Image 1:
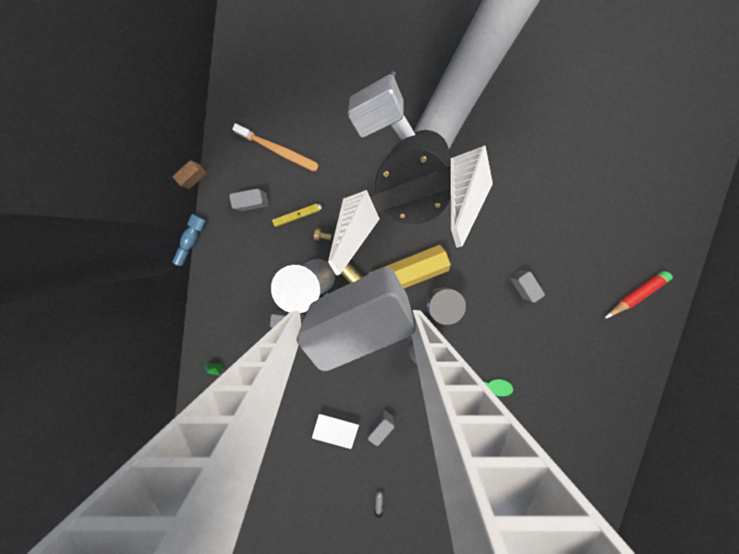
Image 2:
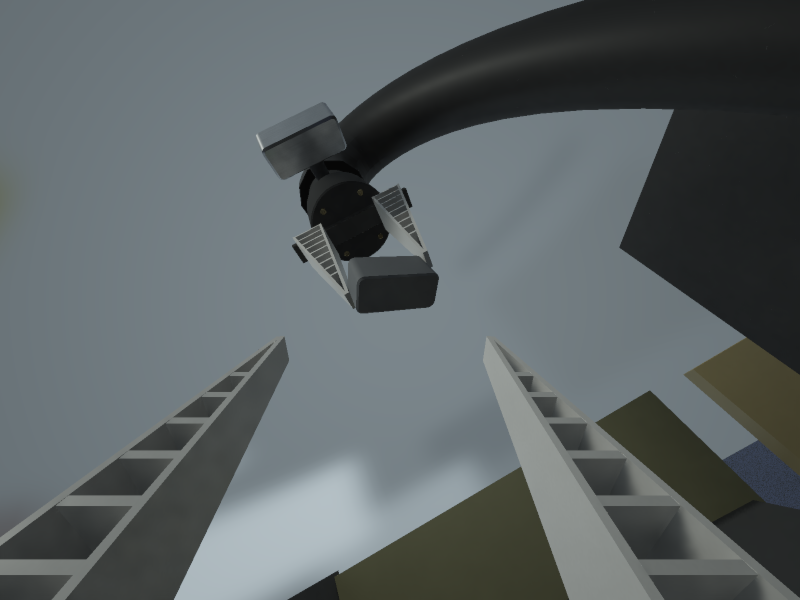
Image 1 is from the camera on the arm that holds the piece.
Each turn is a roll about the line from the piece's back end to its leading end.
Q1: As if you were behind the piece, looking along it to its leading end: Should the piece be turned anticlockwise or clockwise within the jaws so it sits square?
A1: clockwise
